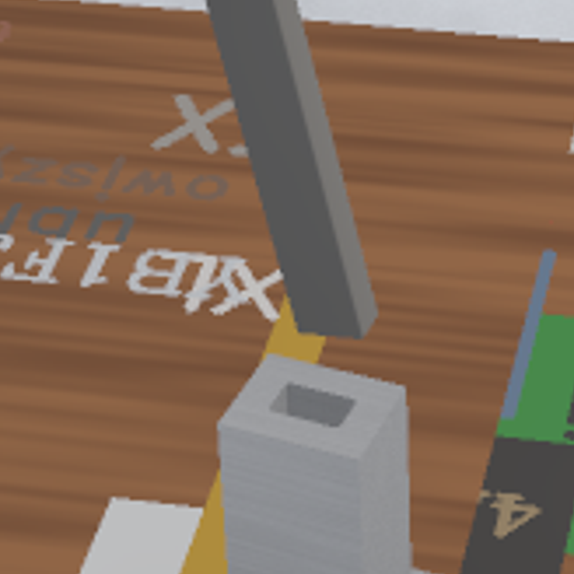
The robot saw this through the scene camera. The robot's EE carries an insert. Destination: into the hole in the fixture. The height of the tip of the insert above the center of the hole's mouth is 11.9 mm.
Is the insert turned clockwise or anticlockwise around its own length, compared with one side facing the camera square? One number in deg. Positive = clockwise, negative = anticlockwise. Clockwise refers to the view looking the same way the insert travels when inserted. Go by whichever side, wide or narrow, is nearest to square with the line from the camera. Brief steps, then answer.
Across its tip, its midline runs from x=304, y=319 to x=371, y=325
Square to the camera, that would run from x=302, y=332 to x=373, y=313
So it's rolled about 32° clockwise
=> 32
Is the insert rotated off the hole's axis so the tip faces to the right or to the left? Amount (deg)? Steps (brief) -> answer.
Tip at x=337, y=322
30 mm back along its center line: x=281, y=115
If it were straight, that would be at x=329, y=112
The difference has a component of 47.5 px to the left
At about 8.74 px/mm, that's 47.5 / 8.74 = 5.4 mm
Its upper end leans asin(5.4 / 30) = 10° that way, so its tip points to the right
=> 10° right
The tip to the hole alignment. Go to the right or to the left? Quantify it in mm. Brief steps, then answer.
Tip at x=337, y=322, hole at x=312, y=405
Gap along the axis ≈ 11.9 mm
Pushed straight in, it lands at x=340, y=401
Its miss has a component of 28.5 px to the right
Scale that way ≈ 8.23 px/mm
Offset = 28.5 / 8.23 = 3.5 mm
=> 3.5 mm left
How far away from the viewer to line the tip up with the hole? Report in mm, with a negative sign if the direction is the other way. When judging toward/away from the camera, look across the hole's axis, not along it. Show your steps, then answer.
Tip at x=337, y=322, hole at x=312, y=405
Gap along the axis ≈ 11.9 mm
Pushed straight in, it lands at x=340, y=401
Its miss has a component of 2.4 px away from the viewer
Scale that way ≈ 5.18 px/mm
Offset = 2.4 / 5.18 = 0.5 mm
=> -0.5
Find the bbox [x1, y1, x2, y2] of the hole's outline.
[267, 382, 357, 428]
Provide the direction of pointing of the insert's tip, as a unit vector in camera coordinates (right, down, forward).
[0.21, 0.85, 0.49]
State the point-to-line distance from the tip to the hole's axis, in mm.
3.5
